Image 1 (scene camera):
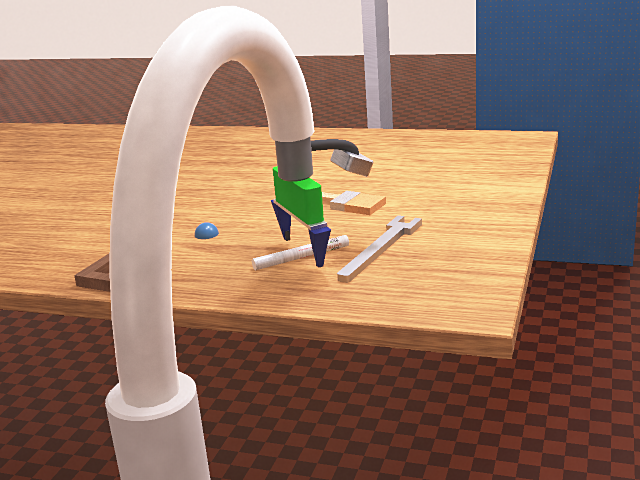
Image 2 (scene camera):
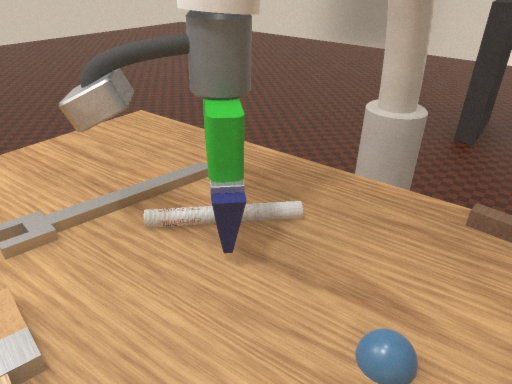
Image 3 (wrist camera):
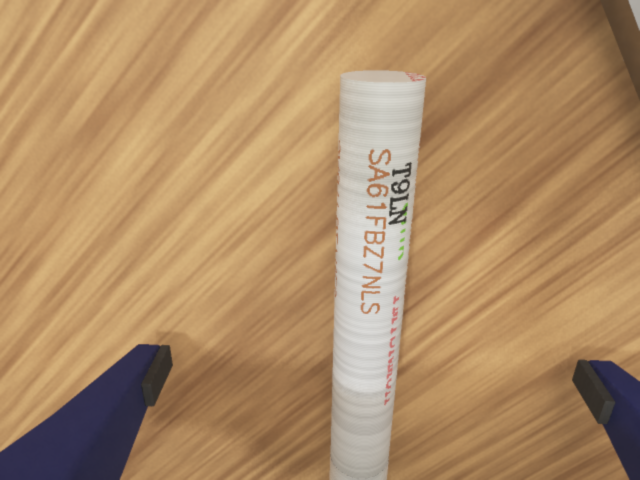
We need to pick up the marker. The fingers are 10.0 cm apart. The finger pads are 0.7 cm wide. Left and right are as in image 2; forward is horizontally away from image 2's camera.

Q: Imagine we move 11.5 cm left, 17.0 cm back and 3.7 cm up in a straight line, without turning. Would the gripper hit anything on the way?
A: No.
